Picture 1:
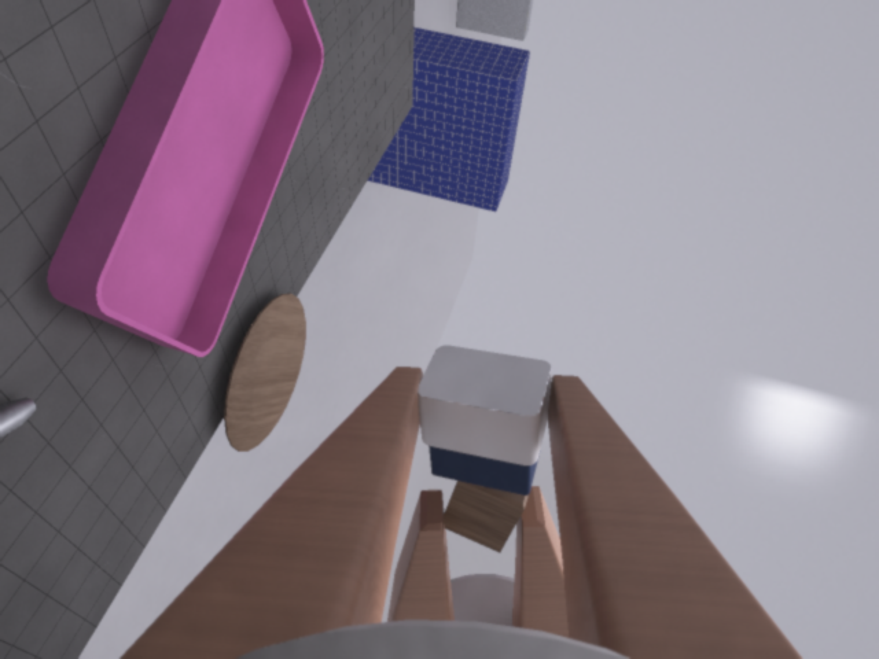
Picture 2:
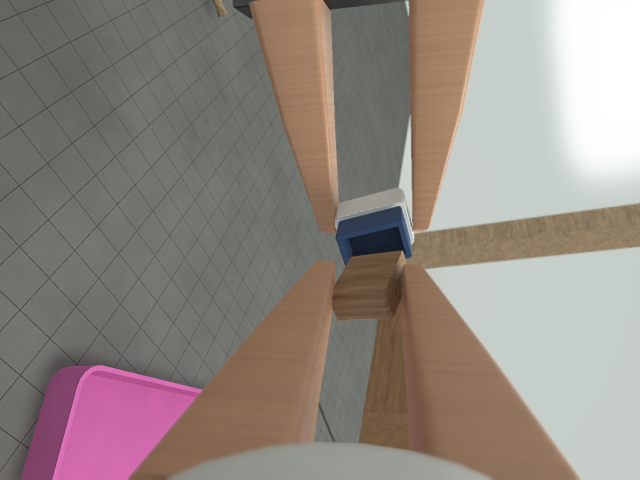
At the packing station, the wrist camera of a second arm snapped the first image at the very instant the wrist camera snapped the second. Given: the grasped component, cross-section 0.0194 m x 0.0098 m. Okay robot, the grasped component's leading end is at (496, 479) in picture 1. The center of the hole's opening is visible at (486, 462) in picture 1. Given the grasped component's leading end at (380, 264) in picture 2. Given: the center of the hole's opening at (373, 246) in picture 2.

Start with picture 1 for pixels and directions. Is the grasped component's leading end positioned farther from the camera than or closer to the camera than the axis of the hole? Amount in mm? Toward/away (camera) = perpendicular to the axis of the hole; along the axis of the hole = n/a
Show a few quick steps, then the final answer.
Picture 1: leading end at (496, 479), hole at (486, 462)
Picture 2: leading end at (380, 264), hole at (373, 246)
Let g be the gap along the axis, d the offset away from picture 1's camera, and s the offset to the right in picture 1
s ≈ 2.5 mm
In picture 1 it looks 4.6 mm out along the axis: 0.65 g - 0.76 d + 0.01 s = 4.6
In picture 2 it looks 6.1 mm out along the axis: 0.46 g + 0.89 d - 0.03 s = 6.1
Solving: g = 9.4 mm, d = 2.1 mm
Answer: 2.1 mm farther

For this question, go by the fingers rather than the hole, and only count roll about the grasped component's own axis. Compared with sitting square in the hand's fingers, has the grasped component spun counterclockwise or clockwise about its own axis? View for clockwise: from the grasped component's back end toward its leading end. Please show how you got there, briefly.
Across its leading end, its midline runs from (466, 466) to (526, 492)
Square in the fingers, that would run from (464, 475) to (527, 482)
So it's rolled about 20° counterclockwise
Answer: counterclockwise

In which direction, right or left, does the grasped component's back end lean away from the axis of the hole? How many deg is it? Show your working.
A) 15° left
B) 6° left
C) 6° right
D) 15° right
Leading end at (496, 479)
20 mm back along its center line: (478, 517)
If it were straight, that would be at (496, 523)
The difference has a component of 18.1 px left
At about 3.42 px/mm, that's 18.1 / 3.42 = 5.3 mm
Its back end leans asin(5.3 / 20) = 15° that way, so its leading end points right
Answer: A

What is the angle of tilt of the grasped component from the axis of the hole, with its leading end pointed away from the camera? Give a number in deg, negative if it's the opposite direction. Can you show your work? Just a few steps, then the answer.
Leading end at (496, 479)
20 mm back along its center line: (478, 517)
If it were straight, that would be at (496, 523)
The difference has a component of 4.1 px farther from the camera
At about 2.91 px/mm, that's 4.1 / 2.91 = 1.4 mm
Its back end leans asin(1.4 / 20) = 4° that way, so its leading end points closer to the camera
Answer: -4

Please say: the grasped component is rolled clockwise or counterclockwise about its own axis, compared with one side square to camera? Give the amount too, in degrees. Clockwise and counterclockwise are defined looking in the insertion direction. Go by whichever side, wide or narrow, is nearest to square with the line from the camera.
5° clockwise
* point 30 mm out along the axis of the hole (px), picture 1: (487, 530)
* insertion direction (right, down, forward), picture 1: [-0.06, -0.79, -0.61]
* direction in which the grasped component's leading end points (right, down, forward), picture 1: [0.20, -0.72, -0.67]
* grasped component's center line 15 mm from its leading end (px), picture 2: (368, 288)
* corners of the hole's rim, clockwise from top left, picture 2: (341, 239), (398, 226), (406, 254), (350, 266)
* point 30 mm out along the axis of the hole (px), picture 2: (372, 290)
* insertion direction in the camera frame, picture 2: [0.11, -0.44, 0.89]
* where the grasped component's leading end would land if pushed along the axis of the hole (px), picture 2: (380, 251)
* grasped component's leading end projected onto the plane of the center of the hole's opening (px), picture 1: (496, 456)

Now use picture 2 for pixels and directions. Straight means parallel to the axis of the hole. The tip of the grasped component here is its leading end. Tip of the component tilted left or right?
Right

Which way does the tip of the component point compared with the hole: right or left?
Right

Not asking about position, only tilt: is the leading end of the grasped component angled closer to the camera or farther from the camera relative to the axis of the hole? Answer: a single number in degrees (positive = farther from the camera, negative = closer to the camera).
-4
